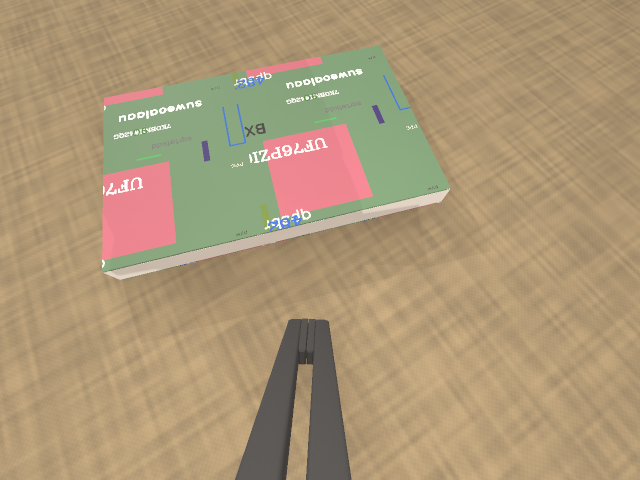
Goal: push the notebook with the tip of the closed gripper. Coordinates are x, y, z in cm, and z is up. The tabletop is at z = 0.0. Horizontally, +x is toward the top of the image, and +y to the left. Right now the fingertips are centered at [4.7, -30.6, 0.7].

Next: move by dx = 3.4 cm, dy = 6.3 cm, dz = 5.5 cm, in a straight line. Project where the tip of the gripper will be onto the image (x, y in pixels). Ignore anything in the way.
[40, 150]

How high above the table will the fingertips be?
6.2 cm

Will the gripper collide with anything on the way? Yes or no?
No
